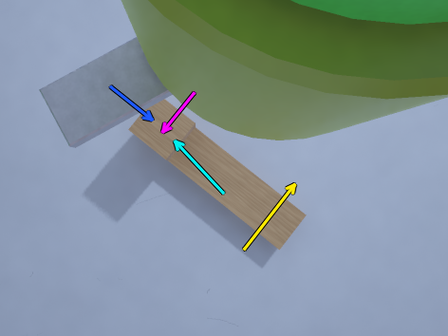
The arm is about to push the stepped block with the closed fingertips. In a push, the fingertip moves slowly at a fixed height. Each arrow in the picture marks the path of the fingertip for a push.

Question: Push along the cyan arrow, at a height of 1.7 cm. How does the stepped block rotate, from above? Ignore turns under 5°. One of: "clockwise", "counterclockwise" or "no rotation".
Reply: no rotation
